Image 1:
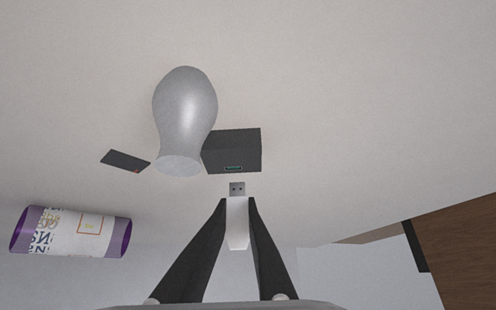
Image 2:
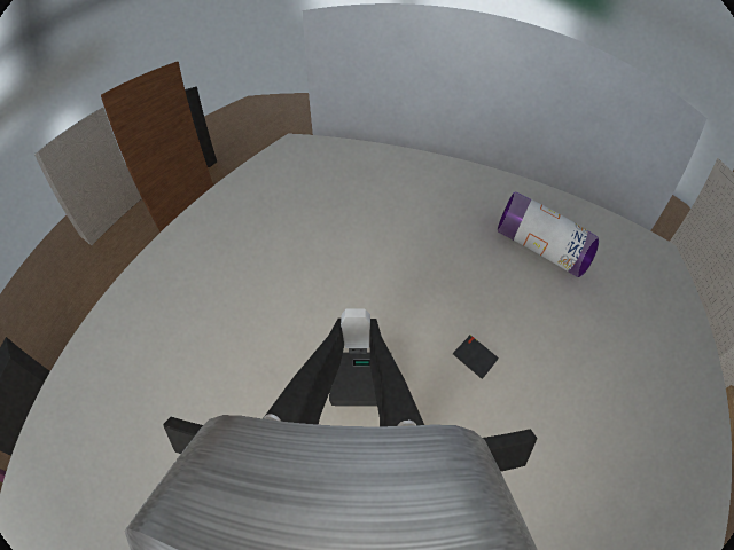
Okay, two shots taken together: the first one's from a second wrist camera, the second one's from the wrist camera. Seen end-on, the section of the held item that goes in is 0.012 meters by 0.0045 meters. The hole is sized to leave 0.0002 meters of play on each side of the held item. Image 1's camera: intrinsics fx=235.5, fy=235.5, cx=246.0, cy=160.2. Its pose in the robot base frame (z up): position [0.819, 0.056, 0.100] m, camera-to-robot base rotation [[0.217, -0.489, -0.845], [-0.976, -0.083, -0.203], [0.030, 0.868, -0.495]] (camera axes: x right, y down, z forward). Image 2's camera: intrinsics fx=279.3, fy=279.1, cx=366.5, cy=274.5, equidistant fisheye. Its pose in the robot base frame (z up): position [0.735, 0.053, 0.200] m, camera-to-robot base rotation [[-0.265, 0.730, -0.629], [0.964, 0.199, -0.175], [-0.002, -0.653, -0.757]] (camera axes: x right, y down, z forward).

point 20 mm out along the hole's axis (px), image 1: [233, 192]
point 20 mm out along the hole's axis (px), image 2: [361, 351]
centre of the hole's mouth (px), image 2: [362, 363]
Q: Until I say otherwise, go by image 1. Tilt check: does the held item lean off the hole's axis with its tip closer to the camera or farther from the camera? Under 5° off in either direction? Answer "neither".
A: neither
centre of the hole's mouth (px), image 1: [233, 168]
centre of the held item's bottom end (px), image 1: [237, 183]
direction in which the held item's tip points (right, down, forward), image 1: [-0.03, -0.87, 0.50]
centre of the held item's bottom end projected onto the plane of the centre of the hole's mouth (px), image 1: [237, 170]
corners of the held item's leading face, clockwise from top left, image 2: [349, 347], [366, 348], [366, 353], [348, 353]
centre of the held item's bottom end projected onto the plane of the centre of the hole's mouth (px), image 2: [358, 357]
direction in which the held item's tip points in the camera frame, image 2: [0.00, 0.65, 0.76]
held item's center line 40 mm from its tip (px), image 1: [238, 237]
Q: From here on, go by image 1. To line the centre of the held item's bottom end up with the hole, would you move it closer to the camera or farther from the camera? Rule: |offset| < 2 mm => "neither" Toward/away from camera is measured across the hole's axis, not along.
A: closer
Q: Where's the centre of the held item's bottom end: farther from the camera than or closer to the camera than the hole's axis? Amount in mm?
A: farther, 4.4 mm
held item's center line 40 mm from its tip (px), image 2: [355, 320]
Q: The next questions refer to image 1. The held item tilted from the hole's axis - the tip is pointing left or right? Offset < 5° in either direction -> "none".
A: none
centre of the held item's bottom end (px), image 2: [357, 350]
